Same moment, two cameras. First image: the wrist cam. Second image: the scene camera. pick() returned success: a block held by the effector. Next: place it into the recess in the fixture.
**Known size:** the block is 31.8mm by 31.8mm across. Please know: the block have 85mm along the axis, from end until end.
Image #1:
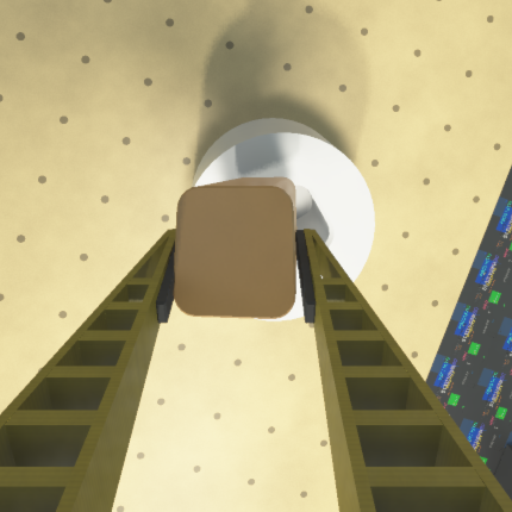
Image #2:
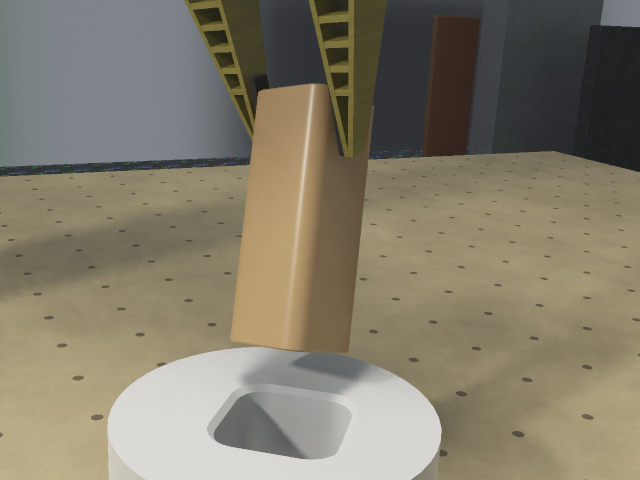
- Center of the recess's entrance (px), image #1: (288, 228)
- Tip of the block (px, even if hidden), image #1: (263, 210)
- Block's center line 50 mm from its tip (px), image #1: (250, 227)
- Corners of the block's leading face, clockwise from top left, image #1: (233, 178), (294, 178), (296, 244), (232, 244)
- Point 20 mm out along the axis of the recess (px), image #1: (296, 248)
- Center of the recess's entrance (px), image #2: (285, 418)
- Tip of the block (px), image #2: (289, 347)
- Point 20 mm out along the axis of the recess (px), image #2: (287, 359)
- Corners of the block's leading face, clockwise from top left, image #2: (224, 340), (286, 343), (353, 353), (293, 351)
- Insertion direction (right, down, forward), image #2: [-0.05, 0.96, 0.29]
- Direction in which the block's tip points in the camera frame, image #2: [-0.11, 0.99, -0.07]
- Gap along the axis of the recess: 14 mm
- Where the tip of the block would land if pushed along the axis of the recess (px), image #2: (287, 385)
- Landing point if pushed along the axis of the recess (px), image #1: (261, 199)
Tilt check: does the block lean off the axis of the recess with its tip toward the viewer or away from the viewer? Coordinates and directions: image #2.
Toward
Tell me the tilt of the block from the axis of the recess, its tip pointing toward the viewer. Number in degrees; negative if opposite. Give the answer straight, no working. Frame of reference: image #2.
20
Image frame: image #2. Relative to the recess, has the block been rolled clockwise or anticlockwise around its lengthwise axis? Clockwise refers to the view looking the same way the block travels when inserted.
Clockwise
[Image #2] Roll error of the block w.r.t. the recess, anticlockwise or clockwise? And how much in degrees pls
Clockwise, 28 degrees
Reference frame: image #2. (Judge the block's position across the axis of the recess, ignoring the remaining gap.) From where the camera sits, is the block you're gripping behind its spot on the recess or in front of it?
Behind
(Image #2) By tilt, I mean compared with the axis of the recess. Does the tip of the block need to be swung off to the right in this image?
Yes.
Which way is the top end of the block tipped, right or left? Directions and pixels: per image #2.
It's tipped right.
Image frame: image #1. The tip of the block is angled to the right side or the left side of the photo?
It is angled to the right side.
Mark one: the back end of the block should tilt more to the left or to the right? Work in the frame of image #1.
right
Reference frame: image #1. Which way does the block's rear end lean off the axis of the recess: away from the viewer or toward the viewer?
Toward
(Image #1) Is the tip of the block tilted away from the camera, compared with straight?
Yes
